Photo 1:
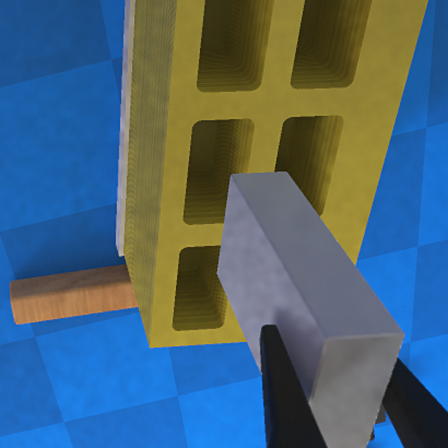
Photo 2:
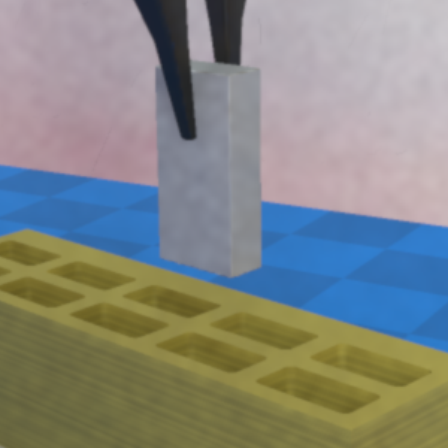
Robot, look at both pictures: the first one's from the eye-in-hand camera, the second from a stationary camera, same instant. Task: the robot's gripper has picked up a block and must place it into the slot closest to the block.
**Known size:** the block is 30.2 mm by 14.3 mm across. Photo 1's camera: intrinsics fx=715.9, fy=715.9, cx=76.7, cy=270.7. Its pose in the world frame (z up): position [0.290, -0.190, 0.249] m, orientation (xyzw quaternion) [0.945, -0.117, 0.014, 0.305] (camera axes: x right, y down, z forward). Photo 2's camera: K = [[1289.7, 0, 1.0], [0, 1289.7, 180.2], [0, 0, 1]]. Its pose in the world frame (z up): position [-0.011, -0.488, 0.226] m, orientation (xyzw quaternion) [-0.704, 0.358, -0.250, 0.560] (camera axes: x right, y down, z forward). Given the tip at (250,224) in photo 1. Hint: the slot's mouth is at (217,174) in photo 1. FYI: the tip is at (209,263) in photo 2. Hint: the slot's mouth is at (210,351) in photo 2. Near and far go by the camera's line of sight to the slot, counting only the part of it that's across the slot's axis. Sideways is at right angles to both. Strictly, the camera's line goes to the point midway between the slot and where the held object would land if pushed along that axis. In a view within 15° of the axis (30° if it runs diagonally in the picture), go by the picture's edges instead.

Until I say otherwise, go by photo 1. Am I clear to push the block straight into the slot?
Yes. It's lined up and straight, so push it straight in.
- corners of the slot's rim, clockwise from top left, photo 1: (192,120), (255,118), (239,222), (182,225)
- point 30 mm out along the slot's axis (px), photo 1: (247,228)
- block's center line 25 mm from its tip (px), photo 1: (282,281)
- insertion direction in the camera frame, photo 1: [-0.10, -0.57, 0.81]
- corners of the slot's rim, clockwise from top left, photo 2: (152,345), (190,330), (270,358), (232,374)
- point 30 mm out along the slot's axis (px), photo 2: (209,261)
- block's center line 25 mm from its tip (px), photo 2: (208,185)
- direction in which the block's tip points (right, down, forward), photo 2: [0.06, 0.97, 0.25]
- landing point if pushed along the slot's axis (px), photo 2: (210,350)
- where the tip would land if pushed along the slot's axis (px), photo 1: (220,172)
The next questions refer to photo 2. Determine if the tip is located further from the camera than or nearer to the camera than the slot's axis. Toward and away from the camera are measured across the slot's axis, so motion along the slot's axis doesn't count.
further
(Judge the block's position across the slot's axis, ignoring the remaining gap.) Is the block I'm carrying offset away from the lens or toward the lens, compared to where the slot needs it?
It's offset away from the lens.
